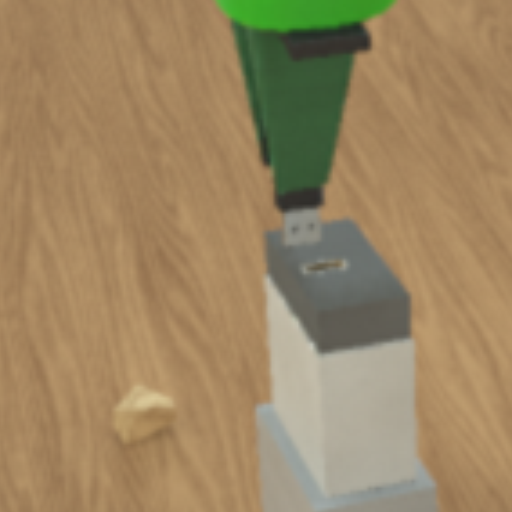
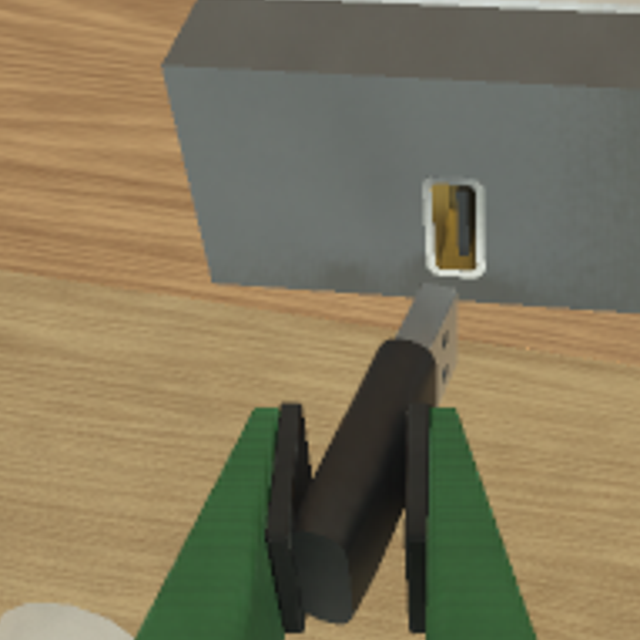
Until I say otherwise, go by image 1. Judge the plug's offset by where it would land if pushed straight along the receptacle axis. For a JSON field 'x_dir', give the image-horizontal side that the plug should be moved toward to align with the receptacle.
right
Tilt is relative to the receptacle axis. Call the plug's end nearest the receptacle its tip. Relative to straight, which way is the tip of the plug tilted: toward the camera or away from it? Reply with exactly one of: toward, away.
toward
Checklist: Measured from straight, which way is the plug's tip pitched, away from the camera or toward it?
The tip is pitched 9° toward the camera.
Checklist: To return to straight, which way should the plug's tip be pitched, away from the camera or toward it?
The tip should be pitched 9° away from the camera.
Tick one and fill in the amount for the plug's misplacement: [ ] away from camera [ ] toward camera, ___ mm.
Toward camera, 1.3 mm
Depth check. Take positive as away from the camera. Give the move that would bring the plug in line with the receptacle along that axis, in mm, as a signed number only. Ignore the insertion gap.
+1.3
